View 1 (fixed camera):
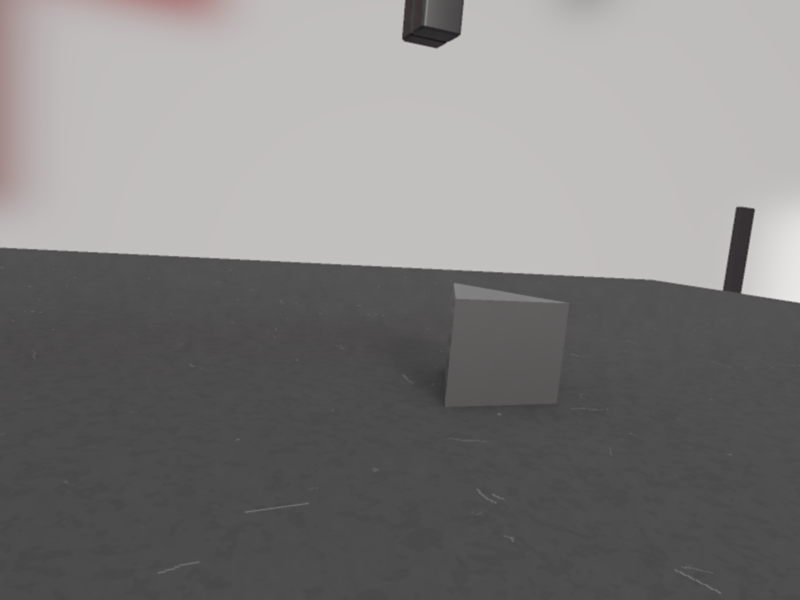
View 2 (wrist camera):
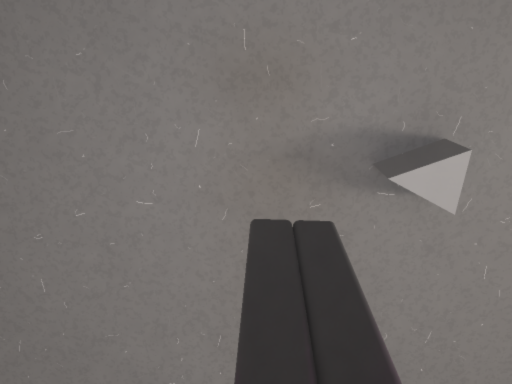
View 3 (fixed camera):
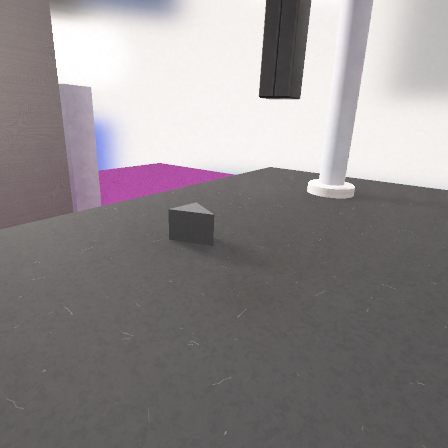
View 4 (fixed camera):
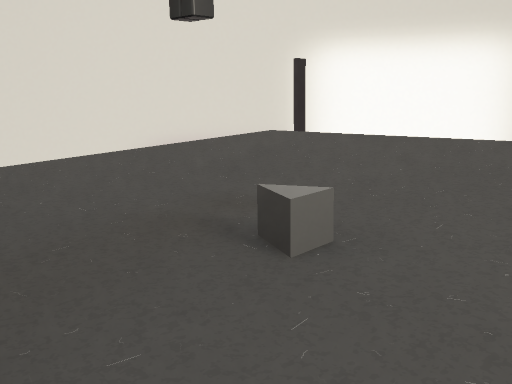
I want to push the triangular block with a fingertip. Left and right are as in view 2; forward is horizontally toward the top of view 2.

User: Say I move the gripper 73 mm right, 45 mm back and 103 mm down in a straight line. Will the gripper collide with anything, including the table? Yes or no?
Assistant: No
